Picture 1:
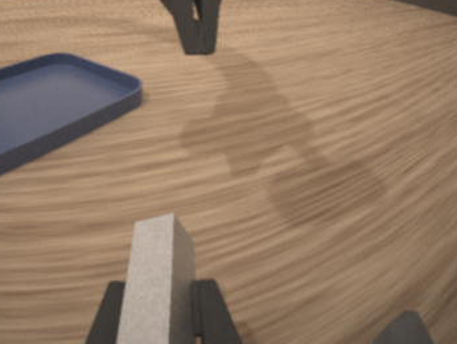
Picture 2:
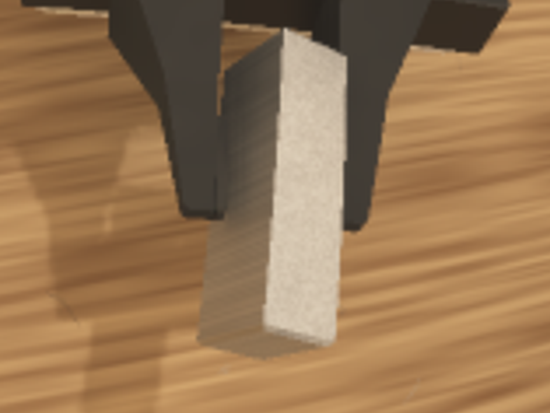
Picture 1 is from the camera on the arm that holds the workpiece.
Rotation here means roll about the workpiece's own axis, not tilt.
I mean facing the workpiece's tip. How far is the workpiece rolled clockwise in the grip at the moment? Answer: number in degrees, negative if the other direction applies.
24
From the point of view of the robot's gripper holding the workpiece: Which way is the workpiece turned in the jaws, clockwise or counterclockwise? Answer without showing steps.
counterclockwise
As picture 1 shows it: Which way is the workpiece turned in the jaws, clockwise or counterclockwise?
counterclockwise
